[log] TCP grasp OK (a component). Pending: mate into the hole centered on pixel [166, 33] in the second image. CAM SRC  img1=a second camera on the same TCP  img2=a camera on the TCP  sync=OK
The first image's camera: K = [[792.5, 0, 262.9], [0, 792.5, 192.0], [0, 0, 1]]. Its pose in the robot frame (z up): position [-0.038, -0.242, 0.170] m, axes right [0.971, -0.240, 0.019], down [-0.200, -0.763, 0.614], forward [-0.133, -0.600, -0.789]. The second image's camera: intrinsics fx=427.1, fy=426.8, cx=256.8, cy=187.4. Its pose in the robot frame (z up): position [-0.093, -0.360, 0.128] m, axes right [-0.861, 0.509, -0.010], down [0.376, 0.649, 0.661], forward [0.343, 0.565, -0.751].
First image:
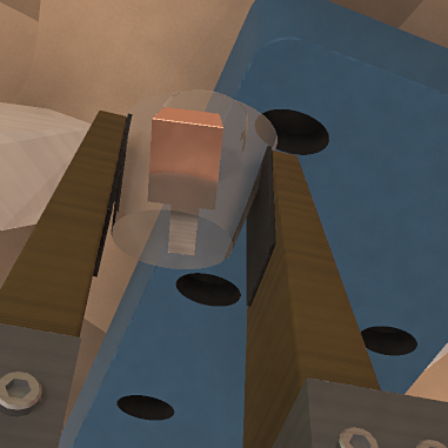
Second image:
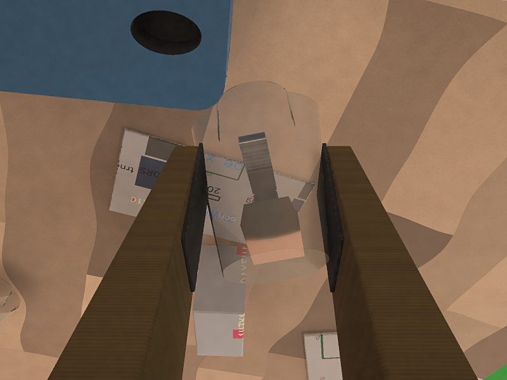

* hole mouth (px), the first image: [292, 132]
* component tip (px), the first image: [205, 114]
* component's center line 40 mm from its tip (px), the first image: [176, 223]
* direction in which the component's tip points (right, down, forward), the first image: [0.04, -0.49, 0.87]
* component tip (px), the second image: [252, 99]
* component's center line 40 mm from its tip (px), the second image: [272, 244]
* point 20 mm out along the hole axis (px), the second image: [149, 70]
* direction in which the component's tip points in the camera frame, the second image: [-0.09, -0.75, 0.66]
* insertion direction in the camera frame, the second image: [0.01, -0.66, 0.75]
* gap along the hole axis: 16 mm
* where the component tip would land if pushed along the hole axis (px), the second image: [253, 68]
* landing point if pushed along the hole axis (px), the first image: [208, 73]
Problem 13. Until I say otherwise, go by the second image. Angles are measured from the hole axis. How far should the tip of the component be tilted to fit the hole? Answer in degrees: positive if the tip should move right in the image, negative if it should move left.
+8°
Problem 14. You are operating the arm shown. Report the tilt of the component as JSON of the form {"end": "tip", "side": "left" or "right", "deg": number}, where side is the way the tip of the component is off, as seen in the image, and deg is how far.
{"end": "tip", "side": "left", "deg": 8}
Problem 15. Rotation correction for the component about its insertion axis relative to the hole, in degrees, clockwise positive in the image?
+16
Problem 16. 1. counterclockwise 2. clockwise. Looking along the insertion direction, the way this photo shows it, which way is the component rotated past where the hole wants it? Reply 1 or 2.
1
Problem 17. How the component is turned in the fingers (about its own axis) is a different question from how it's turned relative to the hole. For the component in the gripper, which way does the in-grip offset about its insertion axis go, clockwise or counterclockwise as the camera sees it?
counterclockwise
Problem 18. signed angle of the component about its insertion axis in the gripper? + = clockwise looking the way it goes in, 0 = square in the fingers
-9°
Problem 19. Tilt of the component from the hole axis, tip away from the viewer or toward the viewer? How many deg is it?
toward, 5°
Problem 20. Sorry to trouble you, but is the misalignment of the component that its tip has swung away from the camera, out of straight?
No
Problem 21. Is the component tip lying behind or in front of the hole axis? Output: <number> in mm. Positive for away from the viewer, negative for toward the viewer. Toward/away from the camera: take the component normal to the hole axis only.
3
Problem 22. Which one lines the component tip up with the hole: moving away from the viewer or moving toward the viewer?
toward
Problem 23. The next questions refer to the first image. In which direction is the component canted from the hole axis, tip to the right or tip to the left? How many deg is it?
right, 4°
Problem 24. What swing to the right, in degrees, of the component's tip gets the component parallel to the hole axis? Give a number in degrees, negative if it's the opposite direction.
-4
